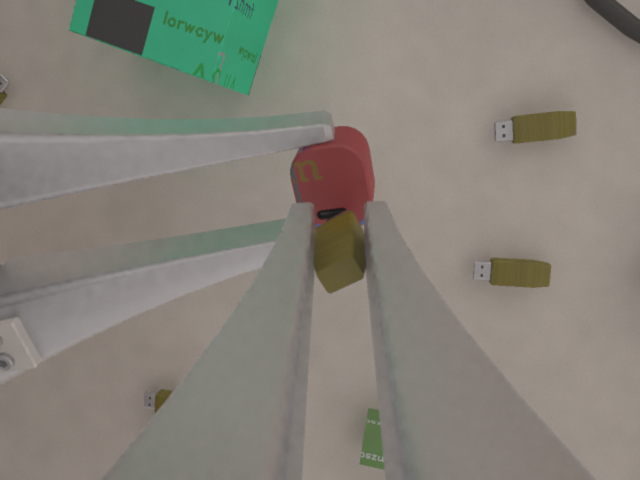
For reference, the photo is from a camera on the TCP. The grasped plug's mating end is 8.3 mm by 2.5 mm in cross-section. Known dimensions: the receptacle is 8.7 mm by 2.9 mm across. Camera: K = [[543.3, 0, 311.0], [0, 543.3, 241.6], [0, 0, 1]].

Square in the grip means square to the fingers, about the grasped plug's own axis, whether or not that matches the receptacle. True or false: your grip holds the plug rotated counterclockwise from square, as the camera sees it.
True

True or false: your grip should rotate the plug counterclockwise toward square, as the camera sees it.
False

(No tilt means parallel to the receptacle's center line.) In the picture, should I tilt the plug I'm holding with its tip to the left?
No

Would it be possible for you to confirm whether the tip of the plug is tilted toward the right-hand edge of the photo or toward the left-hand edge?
It is tilted toward the left-hand edge.

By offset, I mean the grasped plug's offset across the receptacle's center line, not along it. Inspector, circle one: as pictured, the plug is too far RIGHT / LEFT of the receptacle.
Right

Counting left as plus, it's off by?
-2.2 mm

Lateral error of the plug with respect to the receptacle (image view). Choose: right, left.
Right

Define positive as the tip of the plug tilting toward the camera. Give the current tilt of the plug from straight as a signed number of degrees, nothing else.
-2

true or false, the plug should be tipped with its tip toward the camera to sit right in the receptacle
true

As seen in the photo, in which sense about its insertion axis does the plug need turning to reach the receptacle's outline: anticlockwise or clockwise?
clockwise

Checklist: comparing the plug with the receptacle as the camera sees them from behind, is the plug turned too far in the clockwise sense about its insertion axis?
No

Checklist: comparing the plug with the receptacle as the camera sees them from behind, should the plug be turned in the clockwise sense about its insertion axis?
Yes
